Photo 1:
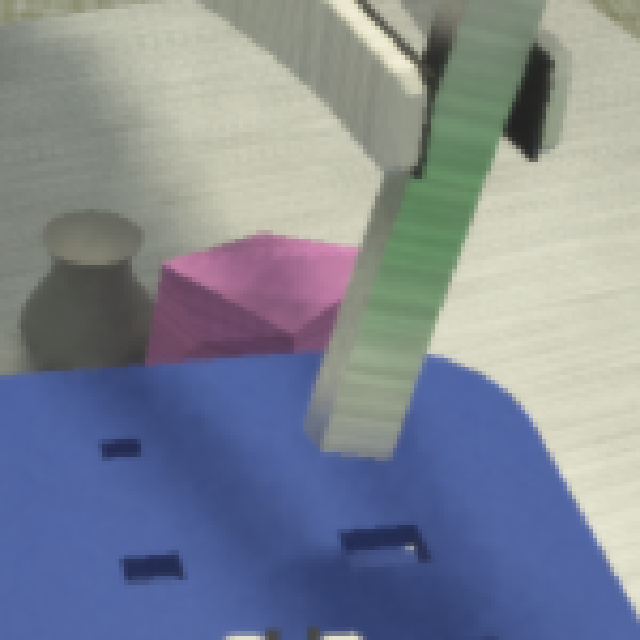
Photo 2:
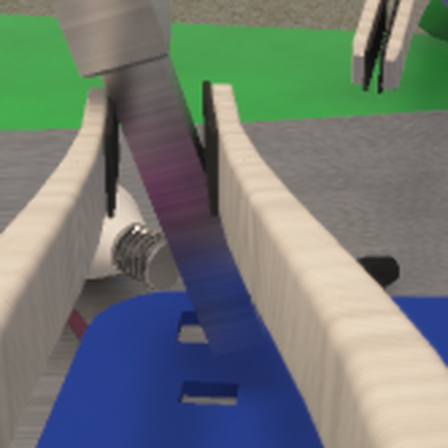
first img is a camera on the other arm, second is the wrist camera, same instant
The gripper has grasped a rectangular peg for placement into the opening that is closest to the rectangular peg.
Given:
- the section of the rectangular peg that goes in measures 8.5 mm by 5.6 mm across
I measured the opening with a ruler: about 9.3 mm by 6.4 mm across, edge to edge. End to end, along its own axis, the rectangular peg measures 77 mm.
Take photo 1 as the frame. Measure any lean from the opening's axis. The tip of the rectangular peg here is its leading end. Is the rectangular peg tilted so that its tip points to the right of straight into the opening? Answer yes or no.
no
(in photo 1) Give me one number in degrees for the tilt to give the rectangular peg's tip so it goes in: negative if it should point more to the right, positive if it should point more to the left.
-11°
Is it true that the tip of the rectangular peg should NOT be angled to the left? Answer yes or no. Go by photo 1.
yes
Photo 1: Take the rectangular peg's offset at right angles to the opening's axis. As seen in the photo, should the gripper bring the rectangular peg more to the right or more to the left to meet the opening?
It should bring it more to the right.
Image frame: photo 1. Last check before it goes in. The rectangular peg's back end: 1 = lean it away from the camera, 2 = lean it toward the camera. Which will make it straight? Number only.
2
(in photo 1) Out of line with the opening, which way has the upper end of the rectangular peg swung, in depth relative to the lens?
Away from the lens
